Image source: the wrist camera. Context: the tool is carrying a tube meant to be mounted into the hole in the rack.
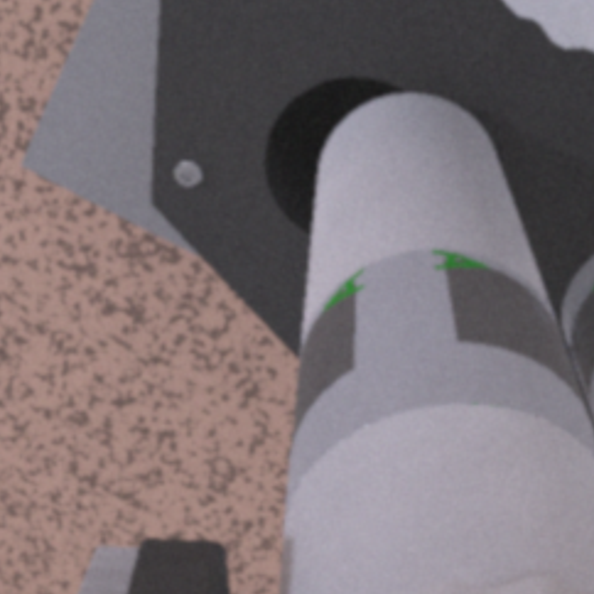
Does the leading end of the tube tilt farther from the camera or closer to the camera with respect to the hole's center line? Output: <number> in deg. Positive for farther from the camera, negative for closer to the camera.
-1
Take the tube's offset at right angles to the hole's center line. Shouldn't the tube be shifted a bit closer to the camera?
Yes
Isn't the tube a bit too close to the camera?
No
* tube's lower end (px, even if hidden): (408, 177)
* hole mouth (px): (354, 164)
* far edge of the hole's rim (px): (359, 246)
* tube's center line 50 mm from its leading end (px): (429, 348)
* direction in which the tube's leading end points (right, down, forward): [0.00, -0.34, 0.94]
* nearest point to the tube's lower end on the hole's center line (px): (354, 170)
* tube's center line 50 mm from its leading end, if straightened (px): (427, 343)
